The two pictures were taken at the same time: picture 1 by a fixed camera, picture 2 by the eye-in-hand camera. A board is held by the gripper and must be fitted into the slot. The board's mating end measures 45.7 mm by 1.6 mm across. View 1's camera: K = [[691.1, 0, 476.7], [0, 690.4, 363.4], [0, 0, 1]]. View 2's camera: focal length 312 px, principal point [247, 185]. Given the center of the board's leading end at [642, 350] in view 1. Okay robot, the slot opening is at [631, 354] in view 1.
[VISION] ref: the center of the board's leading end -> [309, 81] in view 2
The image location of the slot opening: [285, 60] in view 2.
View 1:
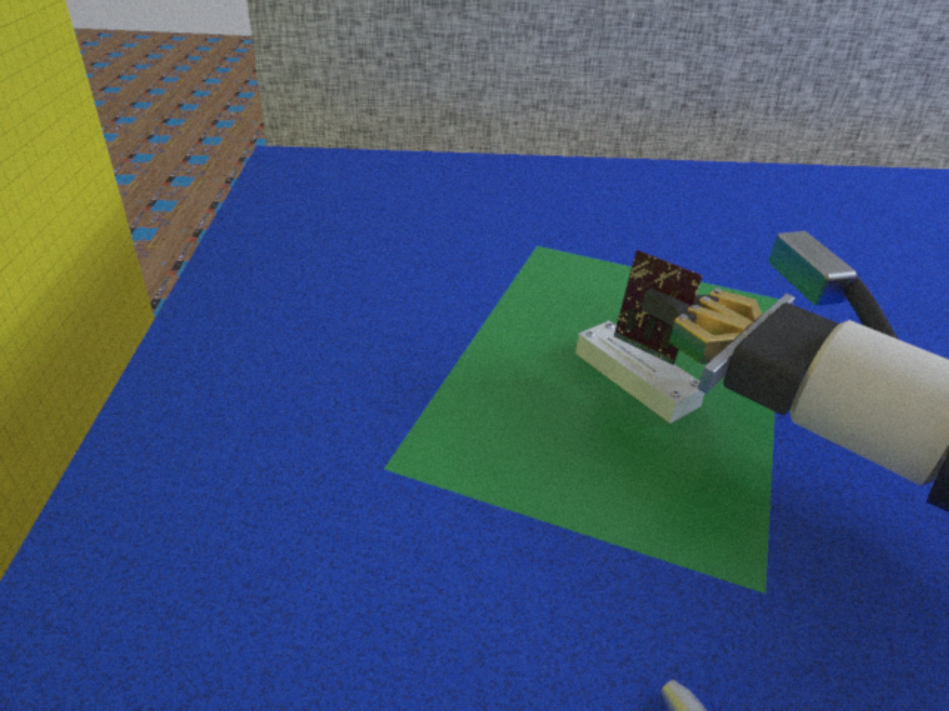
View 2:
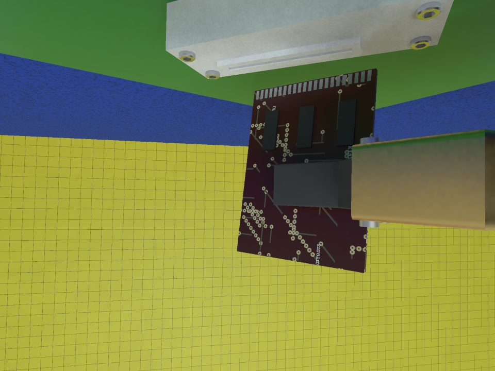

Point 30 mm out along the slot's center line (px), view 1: [639, 317]
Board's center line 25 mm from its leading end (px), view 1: [652, 316]
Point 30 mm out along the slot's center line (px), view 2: [283, 141]
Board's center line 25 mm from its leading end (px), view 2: [303, 149]
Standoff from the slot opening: 8.8 mm
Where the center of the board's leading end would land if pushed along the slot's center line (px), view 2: [309, 57]
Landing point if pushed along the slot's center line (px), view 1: [640, 361]

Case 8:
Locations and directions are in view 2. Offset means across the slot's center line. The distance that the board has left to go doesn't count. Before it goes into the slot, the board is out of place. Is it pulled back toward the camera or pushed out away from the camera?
Pulled back

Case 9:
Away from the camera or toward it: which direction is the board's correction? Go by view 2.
Away from the camera.

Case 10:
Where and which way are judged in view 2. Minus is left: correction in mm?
-8.7 mm

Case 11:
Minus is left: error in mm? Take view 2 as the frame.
8.7 mm

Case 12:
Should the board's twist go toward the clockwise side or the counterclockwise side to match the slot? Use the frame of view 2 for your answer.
clockwise

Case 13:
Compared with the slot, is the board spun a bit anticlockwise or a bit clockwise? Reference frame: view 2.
anticlockwise

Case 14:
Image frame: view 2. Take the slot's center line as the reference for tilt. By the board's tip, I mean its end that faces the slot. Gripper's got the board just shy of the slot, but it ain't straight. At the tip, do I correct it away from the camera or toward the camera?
Toward

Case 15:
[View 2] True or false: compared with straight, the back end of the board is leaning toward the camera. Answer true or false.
true

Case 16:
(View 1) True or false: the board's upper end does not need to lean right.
true

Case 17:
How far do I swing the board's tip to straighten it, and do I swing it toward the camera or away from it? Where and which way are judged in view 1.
7°, away from the camera

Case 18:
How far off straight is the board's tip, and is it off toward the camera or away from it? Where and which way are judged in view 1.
7°, toward the camera

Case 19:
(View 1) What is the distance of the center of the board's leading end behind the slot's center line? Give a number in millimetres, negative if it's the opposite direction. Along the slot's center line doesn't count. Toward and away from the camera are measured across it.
-5.6
